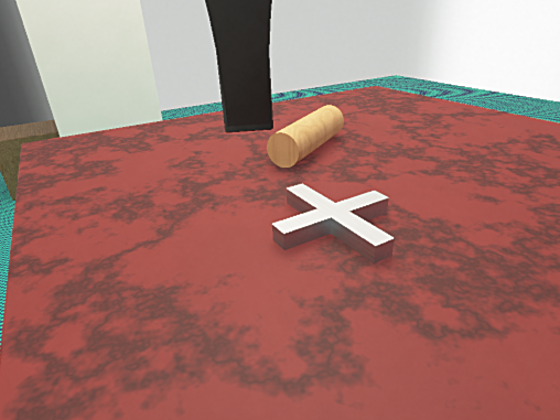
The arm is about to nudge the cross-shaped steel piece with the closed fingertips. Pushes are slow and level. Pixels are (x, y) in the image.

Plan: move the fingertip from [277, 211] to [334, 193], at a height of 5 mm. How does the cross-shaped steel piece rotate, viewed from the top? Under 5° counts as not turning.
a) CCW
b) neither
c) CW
c
